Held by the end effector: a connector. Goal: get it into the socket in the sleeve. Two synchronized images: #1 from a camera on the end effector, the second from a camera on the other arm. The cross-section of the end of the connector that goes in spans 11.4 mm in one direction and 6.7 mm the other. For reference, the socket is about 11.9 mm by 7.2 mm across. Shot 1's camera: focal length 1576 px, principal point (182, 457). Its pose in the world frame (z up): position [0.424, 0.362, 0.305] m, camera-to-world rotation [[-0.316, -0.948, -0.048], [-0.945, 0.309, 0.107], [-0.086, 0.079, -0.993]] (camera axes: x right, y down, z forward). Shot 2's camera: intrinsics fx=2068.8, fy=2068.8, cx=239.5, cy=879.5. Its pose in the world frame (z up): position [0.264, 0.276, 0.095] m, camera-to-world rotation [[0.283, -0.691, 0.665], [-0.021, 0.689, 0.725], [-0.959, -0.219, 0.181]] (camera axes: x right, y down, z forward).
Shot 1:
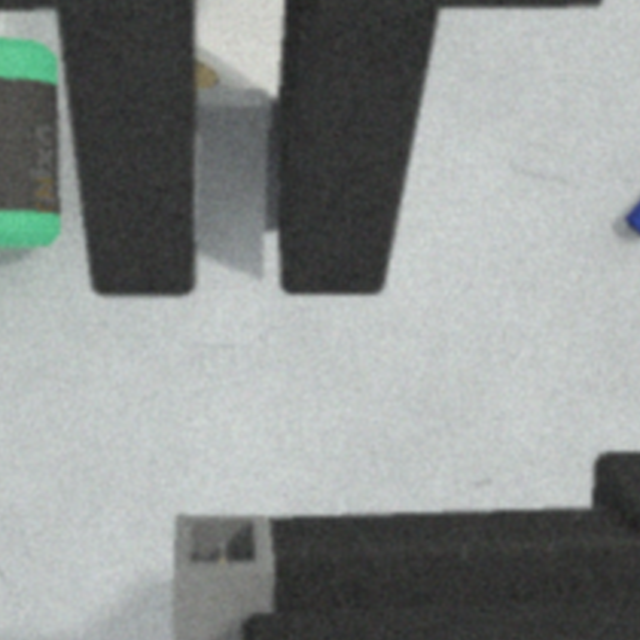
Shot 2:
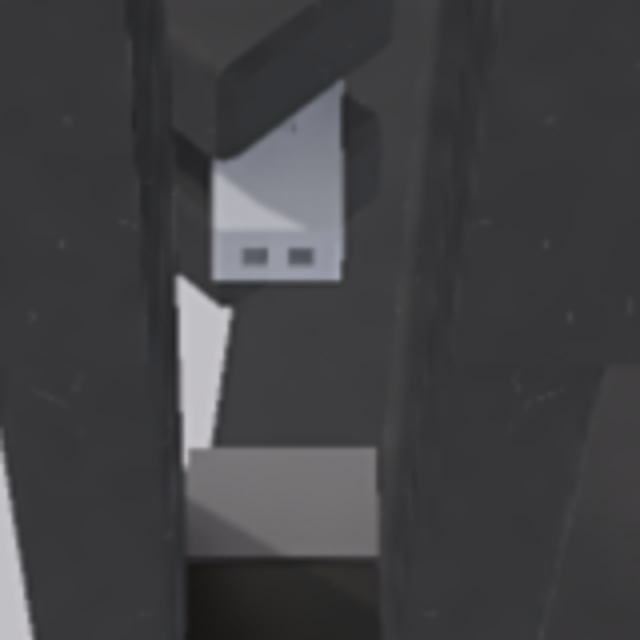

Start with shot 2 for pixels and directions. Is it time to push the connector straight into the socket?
Yes. It's lined up and straight, so push it straight in.
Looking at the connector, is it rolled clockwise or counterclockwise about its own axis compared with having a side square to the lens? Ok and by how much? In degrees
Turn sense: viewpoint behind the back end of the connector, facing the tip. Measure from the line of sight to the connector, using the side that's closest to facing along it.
counterclockwise, 1 degree
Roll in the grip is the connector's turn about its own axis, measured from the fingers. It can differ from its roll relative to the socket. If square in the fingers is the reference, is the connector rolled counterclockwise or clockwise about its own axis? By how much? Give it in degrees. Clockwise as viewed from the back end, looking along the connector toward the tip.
0 degrees
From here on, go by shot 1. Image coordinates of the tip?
(227, 332)
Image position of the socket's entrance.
(222, 540)
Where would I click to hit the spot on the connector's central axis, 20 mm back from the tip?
(231, 143)
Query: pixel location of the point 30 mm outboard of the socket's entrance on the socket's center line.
(229, 277)
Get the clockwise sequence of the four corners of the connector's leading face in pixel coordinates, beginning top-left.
(195, 317), (257, 318), (260, 348), (195, 347)
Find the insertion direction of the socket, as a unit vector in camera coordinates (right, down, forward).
[-0.01, 0.94, 0.35]
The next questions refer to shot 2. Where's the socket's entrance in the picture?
(280, 482)
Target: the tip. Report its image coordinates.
(277, 257)
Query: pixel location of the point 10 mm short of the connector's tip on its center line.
(276, 170)
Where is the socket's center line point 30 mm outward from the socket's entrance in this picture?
(277, 205)
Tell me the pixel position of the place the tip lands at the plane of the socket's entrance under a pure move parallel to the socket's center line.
(279, 483)
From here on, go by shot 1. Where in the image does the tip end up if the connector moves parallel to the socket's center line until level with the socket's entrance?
(221, 540)
